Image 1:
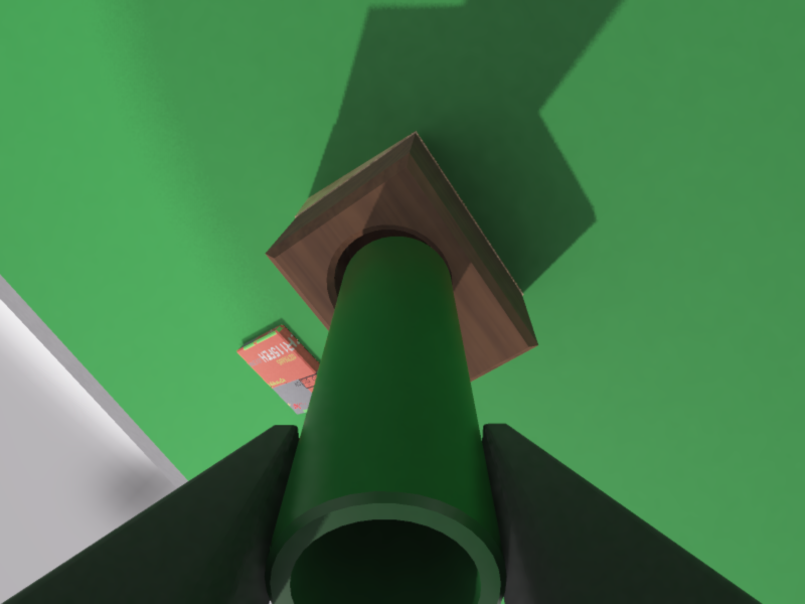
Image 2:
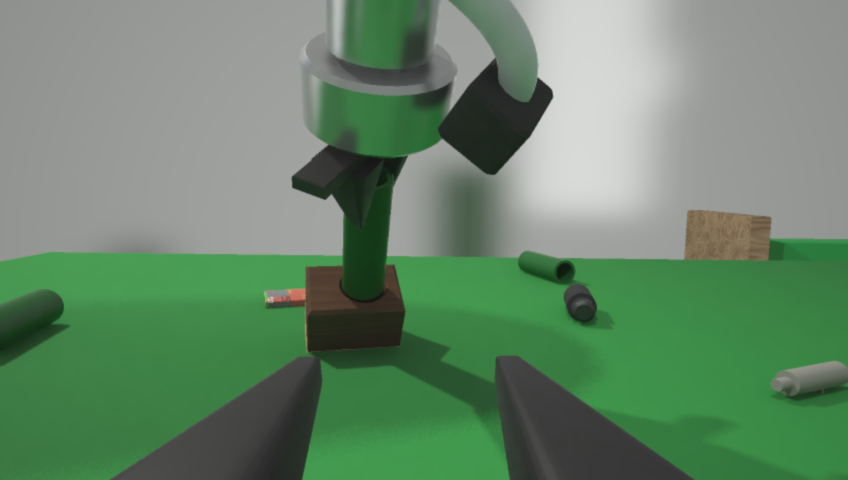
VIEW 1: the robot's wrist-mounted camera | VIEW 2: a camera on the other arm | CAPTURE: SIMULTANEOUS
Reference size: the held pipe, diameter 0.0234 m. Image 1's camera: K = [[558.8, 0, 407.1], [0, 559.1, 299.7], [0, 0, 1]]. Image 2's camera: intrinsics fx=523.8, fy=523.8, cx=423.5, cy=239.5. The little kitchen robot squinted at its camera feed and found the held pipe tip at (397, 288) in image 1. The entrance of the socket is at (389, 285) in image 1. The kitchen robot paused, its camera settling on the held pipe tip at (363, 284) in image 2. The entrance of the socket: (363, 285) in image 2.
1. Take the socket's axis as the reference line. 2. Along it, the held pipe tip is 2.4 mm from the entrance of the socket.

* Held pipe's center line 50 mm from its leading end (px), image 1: (391, 436)
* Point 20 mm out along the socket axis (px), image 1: (380, 327)
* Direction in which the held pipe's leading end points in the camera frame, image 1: [0.00, -0.41, 0.91]
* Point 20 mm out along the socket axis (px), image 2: (366, 258)
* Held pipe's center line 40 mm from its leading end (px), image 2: (366, 229)
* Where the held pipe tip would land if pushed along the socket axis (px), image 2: (362, 287)
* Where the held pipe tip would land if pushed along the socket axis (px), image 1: (398, 284)

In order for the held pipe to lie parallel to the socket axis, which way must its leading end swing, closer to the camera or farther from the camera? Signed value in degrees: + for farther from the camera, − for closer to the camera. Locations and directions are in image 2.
-3

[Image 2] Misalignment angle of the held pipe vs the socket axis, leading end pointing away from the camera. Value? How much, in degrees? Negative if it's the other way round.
3

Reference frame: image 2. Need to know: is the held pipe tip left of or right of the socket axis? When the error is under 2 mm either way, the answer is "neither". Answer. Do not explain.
neither

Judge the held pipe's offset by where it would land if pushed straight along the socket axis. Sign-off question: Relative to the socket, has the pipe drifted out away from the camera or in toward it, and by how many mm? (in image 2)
In toward the camera, 2 mm

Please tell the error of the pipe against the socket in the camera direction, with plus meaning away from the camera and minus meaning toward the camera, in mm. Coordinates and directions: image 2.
-2 mm

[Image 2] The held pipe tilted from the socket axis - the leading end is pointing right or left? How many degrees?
Right, 2 degrees

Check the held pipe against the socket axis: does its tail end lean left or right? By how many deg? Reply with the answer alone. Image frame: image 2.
Left, 2 degrees
